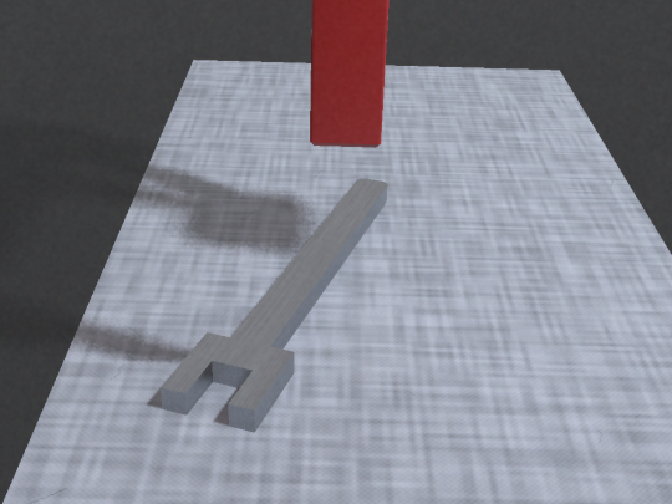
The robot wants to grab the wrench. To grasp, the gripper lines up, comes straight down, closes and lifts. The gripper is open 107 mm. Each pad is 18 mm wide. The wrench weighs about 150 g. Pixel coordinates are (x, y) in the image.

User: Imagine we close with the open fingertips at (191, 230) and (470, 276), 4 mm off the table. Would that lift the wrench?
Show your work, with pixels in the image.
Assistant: Way in: clear.
The fingers overlap it by 4 mm from their tips.
Width at the pads: 13 mm
Once gripped, the pads press on it head-on.
Weight: about 150 g
Center of mass: (299, 287), 27 mm horizontally from the middle of where it's gripped
The pads can hold that.
Answer: Yes.
